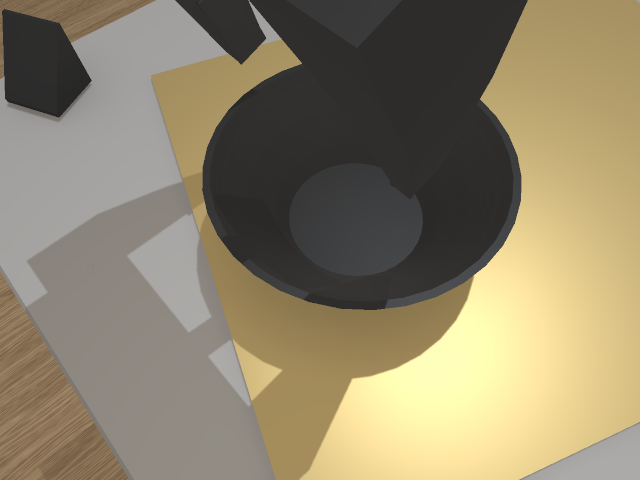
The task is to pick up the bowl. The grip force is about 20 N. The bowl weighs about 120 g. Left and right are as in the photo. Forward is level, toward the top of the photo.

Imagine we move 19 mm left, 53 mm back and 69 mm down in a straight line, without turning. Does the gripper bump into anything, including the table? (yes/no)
yes
